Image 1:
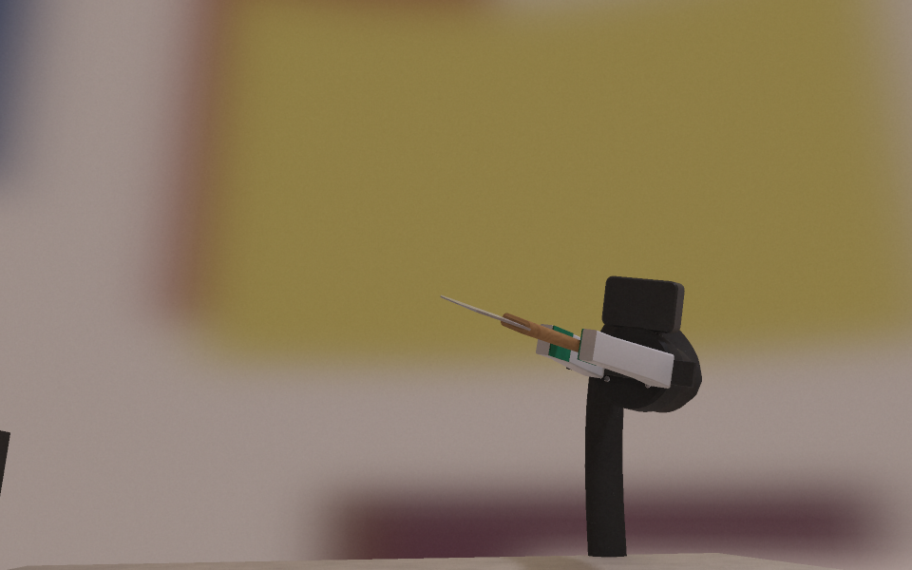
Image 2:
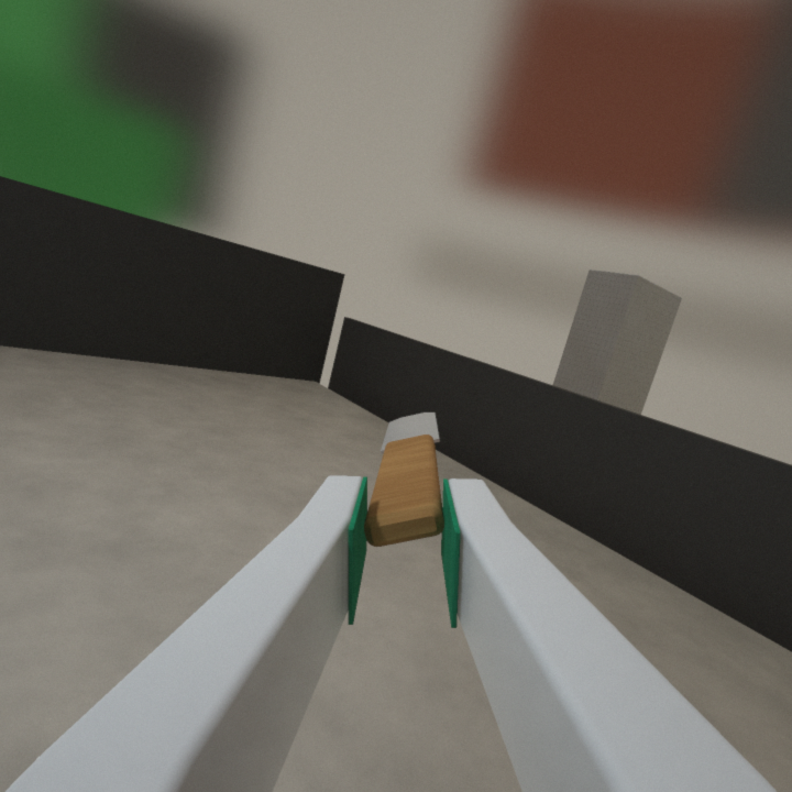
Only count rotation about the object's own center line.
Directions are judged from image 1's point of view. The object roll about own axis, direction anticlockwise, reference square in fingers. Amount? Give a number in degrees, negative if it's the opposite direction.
-14
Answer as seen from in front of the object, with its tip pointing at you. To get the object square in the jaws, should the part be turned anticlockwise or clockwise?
Anticlockwise
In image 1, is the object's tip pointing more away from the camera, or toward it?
Toward
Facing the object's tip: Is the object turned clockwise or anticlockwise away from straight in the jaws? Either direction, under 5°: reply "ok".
Clockwise
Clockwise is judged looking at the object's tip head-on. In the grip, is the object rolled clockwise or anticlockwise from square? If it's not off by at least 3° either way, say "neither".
Clockwise
